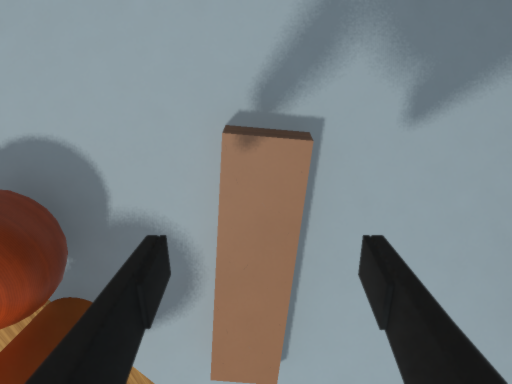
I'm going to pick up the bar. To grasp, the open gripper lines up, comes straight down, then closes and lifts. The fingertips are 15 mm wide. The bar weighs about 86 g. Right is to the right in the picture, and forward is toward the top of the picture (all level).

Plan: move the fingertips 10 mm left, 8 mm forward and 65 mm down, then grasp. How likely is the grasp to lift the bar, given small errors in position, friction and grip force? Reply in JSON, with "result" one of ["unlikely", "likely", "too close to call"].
{"result": "too close to call"}

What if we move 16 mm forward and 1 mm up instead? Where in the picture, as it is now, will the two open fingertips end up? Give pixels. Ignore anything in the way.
[163, 212] and [366, 212]

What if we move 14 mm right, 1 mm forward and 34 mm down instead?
[222, 207] and [373, 207]
